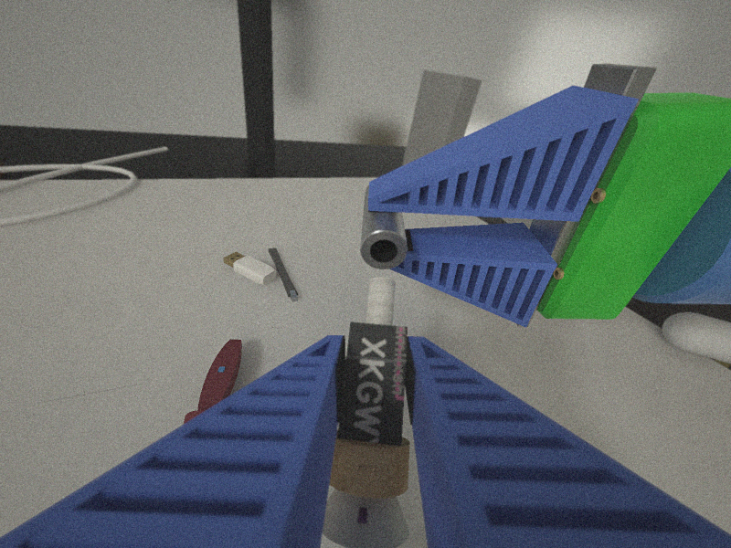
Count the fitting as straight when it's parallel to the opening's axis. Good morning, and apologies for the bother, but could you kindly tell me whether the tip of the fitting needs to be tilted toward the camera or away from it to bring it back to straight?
Away

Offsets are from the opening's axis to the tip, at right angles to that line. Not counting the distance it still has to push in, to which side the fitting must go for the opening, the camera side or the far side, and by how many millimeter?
To the camera side, 6.9 mm.

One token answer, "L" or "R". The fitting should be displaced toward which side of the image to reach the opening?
R

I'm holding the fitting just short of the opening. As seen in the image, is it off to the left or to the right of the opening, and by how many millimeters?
To the left, 0.6 mm

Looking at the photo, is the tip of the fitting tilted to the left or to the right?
To the right.
